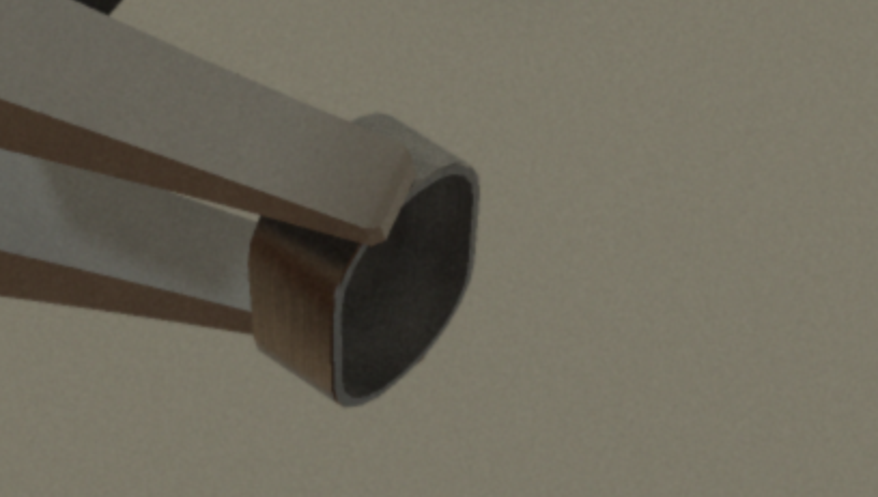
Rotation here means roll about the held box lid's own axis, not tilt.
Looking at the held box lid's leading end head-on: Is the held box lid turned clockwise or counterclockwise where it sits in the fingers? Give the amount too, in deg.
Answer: 17° clockwise
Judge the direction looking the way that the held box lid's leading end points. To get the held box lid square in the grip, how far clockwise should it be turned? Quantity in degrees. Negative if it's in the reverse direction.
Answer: +17
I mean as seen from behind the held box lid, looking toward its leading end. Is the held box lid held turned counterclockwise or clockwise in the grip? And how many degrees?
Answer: 17° counterclockwise
